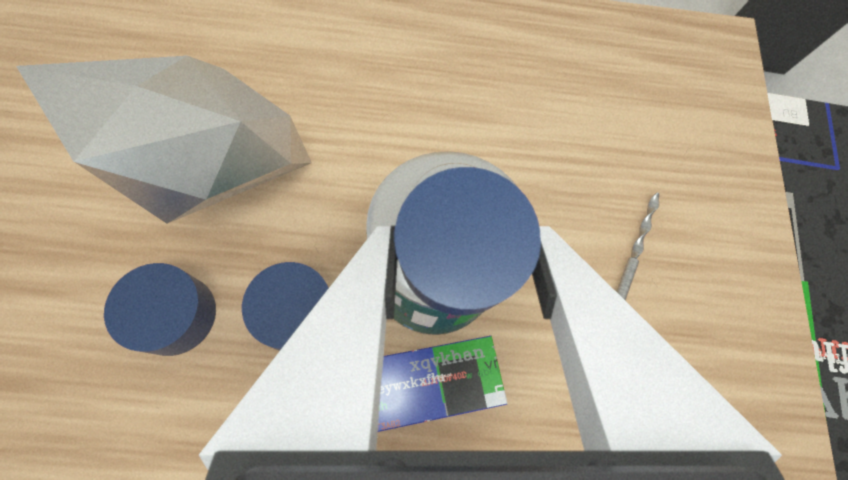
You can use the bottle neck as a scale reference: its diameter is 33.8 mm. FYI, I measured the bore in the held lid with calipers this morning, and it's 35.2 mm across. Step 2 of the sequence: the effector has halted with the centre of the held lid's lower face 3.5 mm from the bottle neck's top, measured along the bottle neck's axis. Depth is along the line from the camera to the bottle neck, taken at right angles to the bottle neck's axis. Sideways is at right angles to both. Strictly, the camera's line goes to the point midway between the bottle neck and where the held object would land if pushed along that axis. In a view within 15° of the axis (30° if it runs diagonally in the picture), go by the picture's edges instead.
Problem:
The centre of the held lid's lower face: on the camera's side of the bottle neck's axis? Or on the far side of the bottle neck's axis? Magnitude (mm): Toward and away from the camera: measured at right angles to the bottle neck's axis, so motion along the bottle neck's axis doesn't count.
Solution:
16 mm to the camera's side
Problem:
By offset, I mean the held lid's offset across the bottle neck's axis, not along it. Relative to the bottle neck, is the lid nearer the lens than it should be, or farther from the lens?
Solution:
Nearer
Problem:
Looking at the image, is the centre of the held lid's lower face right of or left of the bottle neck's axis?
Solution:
right
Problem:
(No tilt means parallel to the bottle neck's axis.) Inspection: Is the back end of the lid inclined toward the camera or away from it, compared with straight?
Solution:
The back end is inclined 7° toward the camera.
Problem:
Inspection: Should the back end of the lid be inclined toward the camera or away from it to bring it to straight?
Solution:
The back end should be inclined 7° away from the camera.
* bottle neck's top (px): (458,206)
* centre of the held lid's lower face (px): (460,253)
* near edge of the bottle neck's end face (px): (440,248)
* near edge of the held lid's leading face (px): (436,310)
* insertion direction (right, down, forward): [-0.07, 0.31, 0.95]
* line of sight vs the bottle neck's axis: 24°
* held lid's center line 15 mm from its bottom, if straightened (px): (468,238)
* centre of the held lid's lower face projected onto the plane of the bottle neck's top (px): (459,256)
